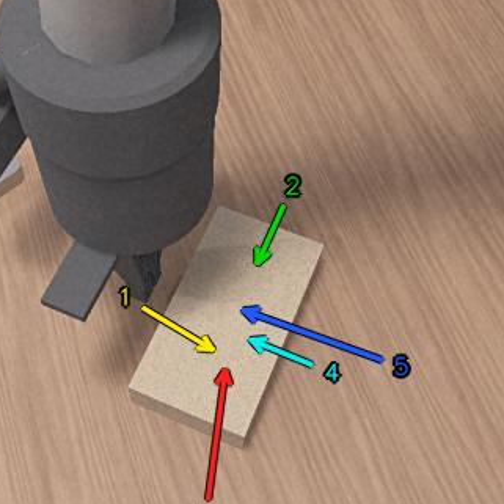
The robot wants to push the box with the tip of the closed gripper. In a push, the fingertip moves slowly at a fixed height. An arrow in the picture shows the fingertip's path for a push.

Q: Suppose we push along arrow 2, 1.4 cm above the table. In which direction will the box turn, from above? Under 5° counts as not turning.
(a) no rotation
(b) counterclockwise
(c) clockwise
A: a

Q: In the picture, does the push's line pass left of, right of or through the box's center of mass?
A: Through it

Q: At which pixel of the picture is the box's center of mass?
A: (229, 322)

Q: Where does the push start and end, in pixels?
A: From (283, 206) to (257, 262)
